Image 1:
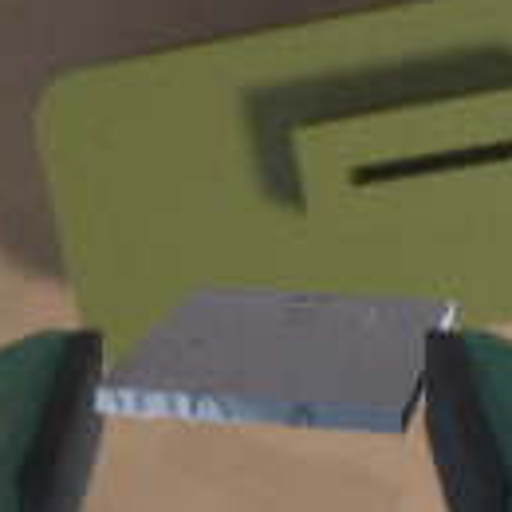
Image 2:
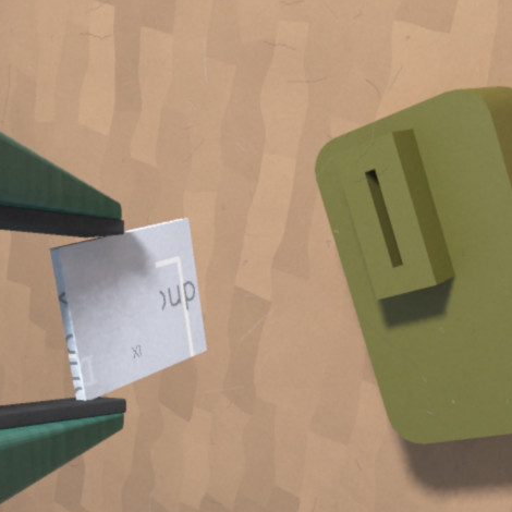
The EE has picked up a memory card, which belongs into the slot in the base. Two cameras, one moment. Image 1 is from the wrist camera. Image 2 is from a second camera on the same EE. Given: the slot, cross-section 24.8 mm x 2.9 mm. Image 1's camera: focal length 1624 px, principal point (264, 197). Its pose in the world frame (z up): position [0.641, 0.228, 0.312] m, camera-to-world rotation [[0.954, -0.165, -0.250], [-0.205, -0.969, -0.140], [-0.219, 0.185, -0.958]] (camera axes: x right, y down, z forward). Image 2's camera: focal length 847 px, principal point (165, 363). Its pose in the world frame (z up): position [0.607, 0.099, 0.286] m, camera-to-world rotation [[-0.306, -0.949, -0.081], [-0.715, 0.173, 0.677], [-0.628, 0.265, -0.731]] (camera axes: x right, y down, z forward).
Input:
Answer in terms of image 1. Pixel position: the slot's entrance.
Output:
(434, 163)
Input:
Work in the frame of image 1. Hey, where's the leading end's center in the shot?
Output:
(323, 303)
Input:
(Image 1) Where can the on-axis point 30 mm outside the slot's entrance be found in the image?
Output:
(405, 203)
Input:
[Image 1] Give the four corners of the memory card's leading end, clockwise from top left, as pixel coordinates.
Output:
(199, 285), (452, 300), (452, 322), (199, 307)
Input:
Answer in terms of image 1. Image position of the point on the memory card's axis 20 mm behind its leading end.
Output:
(279, 364)
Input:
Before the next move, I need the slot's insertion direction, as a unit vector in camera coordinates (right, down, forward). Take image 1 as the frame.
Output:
[0.22, -0.18, 0.96]
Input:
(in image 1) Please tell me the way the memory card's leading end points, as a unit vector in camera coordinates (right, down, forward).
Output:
[0.22, -0.19, 0.96]
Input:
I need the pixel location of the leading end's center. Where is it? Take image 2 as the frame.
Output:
(193, 285)
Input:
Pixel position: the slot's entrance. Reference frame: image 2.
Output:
(384, 218)
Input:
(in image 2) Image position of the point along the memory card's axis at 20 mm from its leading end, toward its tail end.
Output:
(119, 309)
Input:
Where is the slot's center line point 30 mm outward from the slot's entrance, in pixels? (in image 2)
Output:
(324, 237)
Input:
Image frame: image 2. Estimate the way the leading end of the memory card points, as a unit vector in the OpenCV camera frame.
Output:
[0.63, -0.26, 0.73]
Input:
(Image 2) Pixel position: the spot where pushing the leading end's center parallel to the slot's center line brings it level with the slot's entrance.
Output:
(385, 222)
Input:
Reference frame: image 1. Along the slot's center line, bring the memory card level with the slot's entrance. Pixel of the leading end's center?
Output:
(427, 164)
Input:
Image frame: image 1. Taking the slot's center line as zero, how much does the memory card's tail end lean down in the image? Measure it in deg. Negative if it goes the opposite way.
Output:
0
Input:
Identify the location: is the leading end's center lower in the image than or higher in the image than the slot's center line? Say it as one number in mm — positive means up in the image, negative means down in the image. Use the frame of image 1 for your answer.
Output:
-0.3
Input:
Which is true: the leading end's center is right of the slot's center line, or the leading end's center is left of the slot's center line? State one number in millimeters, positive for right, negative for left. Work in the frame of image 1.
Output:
-1.0
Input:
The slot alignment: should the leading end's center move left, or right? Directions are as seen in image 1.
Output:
right
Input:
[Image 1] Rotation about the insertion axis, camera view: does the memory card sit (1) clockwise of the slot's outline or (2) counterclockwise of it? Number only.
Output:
1
